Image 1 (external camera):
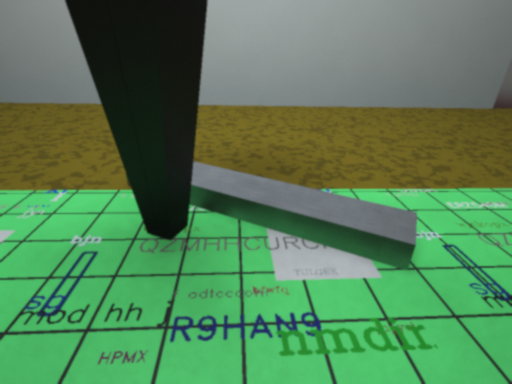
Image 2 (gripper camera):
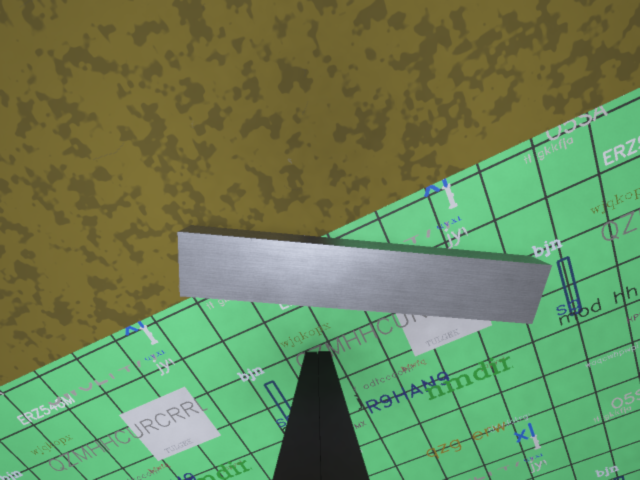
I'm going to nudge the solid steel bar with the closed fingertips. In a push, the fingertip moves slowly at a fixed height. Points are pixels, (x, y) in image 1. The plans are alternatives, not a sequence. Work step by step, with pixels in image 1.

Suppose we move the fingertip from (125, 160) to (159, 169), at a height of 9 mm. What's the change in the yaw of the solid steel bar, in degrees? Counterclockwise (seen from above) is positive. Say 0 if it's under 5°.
Center of mass: (251, 197)
The line of the push goes through the center of mass.
That leaves almost no lever to turn it.
Answer: 0

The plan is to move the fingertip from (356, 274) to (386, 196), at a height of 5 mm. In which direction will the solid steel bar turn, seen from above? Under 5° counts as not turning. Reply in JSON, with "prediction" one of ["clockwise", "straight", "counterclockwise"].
Center of mass: (251, 197)
Looking along the push, its line passes 66 mm right of the center of mass.
Pushing on the right turns it counterclockwise.
Answer: {"prediction": "counterclockwise"}

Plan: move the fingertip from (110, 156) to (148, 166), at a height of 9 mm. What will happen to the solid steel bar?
Center of mass: (251, 197)
The line of the push goes through the center of mass.
That leaves almost no lever to turn it.
Answer: It slides along with almost no turn.
